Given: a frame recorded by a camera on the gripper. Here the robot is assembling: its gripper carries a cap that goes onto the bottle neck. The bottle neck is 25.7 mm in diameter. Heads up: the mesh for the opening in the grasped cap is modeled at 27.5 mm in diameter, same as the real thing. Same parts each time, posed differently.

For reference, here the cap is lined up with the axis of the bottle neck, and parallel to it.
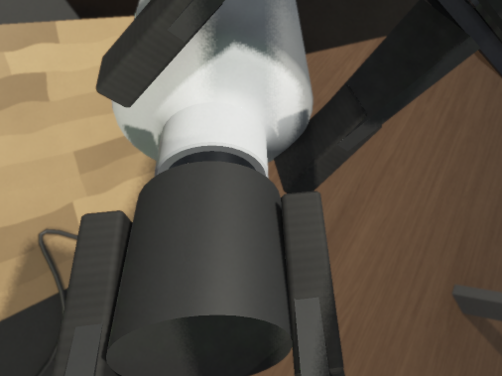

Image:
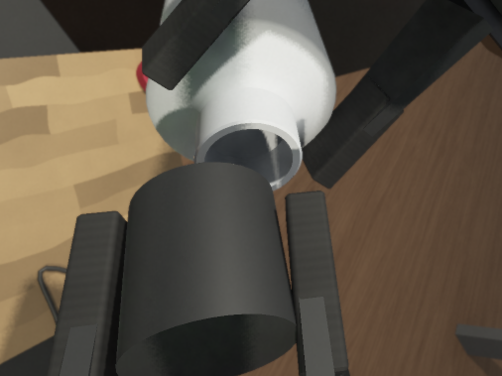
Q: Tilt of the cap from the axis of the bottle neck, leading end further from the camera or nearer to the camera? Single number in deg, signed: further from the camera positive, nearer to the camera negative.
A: -7

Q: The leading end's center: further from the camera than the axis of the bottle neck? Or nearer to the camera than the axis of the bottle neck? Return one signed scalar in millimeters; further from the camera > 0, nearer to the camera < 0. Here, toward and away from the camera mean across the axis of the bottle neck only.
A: 2.0

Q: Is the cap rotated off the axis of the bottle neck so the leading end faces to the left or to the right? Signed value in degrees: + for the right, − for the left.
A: -4

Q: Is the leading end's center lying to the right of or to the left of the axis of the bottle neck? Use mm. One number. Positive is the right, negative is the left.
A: -10.4

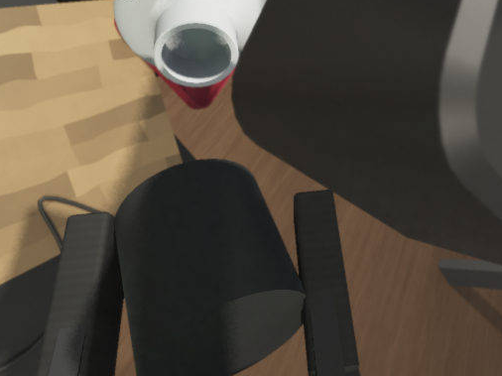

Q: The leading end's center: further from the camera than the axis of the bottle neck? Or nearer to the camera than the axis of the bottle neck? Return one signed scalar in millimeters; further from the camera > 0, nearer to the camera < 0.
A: -0.4

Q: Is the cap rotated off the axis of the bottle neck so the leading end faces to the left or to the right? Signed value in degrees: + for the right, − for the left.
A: -13

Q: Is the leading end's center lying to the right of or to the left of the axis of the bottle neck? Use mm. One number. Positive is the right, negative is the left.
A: -2.6

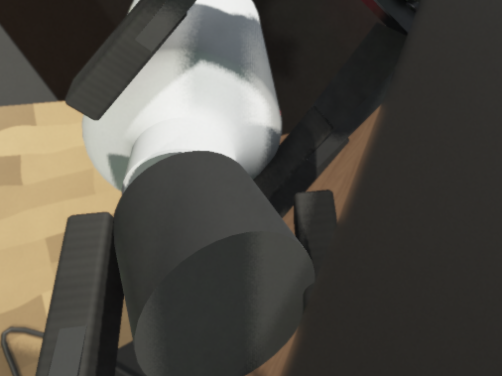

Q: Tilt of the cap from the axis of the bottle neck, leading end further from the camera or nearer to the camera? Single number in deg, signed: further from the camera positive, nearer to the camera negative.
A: 12

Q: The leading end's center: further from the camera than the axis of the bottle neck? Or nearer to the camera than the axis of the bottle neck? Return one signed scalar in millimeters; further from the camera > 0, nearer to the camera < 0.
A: -0.5

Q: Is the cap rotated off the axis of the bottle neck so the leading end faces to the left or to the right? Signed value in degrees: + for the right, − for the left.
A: -16

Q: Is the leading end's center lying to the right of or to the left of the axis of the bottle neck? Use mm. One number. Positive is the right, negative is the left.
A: 1.9

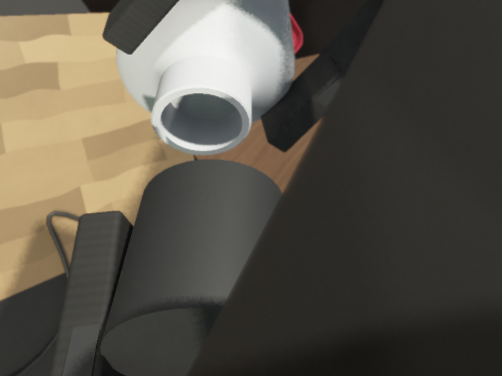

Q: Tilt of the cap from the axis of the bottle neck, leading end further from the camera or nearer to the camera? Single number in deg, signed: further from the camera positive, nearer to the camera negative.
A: 1

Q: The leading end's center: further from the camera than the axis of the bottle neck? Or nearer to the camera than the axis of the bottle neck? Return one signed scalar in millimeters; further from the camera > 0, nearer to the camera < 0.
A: -1.1

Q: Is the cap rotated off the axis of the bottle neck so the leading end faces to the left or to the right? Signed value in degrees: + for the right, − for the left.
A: 2

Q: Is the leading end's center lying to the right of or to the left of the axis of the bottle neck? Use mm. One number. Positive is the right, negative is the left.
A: 4.9

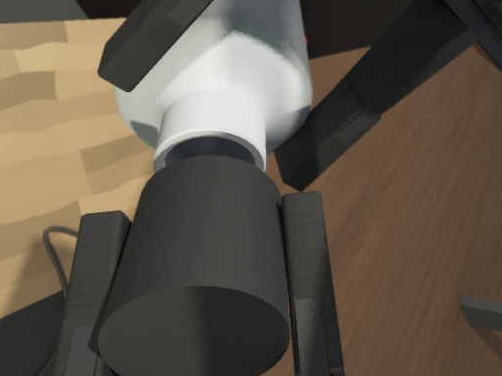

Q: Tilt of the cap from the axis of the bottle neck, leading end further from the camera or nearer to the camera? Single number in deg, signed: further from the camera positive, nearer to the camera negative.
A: 8

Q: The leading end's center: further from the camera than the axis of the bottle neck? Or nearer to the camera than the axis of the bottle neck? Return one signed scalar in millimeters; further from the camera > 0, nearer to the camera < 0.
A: 2.0

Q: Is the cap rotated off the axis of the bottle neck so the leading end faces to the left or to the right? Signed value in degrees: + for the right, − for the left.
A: 1

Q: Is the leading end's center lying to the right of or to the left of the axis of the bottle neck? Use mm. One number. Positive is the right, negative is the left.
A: 1.1

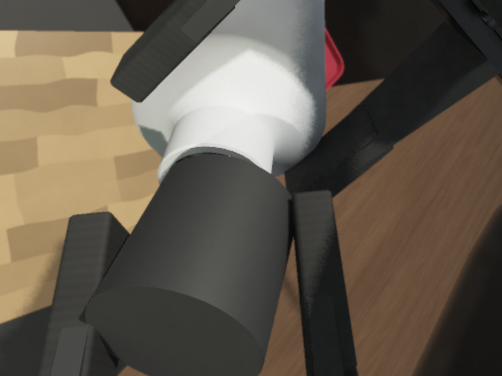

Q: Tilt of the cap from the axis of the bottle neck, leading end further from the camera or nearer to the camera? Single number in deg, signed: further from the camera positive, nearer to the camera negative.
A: 2

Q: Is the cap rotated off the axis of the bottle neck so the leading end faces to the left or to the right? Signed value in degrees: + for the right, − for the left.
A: 9

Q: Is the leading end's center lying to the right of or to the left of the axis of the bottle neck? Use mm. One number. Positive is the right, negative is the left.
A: 4.4

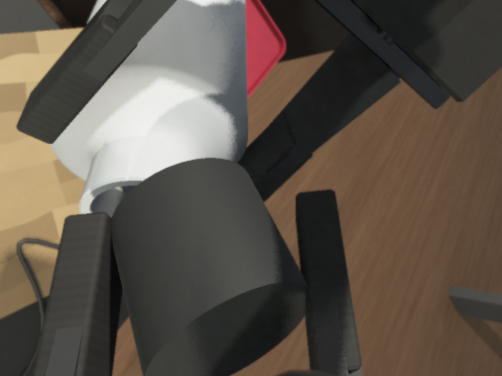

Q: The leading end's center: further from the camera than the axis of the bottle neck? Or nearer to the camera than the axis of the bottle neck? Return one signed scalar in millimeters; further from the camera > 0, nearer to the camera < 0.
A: -11.9

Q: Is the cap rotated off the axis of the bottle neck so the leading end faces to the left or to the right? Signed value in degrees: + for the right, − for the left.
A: -21

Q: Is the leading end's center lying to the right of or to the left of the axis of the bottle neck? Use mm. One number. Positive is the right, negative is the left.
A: 10.2
